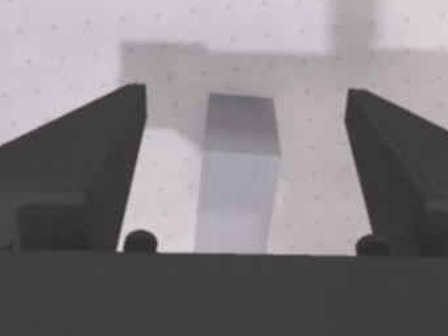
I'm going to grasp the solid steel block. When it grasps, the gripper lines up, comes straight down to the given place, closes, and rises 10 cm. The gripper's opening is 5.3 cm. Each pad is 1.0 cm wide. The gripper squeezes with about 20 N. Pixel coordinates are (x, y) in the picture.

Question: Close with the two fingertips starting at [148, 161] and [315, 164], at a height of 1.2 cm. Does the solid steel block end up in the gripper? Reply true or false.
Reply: true
